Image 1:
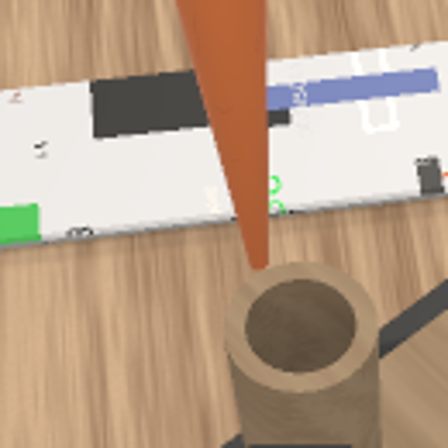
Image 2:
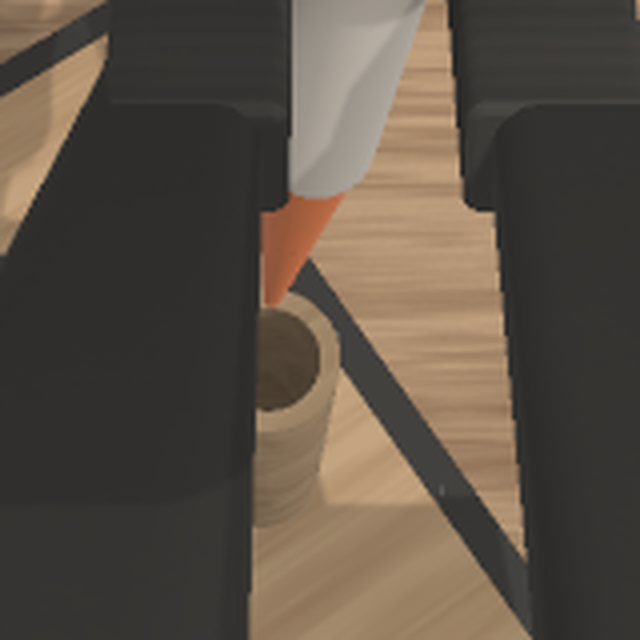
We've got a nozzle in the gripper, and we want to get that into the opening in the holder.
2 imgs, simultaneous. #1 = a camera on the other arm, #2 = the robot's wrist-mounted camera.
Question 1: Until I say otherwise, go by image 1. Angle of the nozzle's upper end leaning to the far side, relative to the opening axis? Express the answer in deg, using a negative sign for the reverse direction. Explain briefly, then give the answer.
Tip at (258, 262)
20 mm back along its center line: (235, 96)
If it were straight, that would be at (236, 106)
The difference has a component of 10.1 px to the far side
At about 10.6 px/mm, that's 10.1 / 10.6 = 1.0 mm
Its upper end leans asin(1.0 / 20) = 3° that way, so its tip points to the near side
So: 3
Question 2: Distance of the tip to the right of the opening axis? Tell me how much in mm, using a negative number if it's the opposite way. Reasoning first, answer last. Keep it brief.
Tip at (258, 262), opening at (300, 325)
Gap along the axis ≈ 10.2 mm
Pushed straight in, it lands at (268, 328)
Its miss has a component of 32.6 px left
Scale that way ≈ 11.14 px/mm
Offset = 32.6 / 11.14 = 2.9 mm
So: -2.9
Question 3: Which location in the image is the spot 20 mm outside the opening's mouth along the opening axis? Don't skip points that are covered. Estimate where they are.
(285, 188)
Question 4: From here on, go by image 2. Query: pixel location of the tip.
(272, 298)
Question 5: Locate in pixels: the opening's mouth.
(268, 359)
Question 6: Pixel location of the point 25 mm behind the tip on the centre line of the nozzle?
(295, 211)
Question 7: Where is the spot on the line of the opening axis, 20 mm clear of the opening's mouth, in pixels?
(274, 298)
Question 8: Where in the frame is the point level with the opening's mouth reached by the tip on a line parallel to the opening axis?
(269, 329)
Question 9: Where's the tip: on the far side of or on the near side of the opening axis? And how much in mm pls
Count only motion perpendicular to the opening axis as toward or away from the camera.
2.9 mm to the far side
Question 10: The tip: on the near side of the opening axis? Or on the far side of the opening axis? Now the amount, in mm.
2.9 mm to the far side
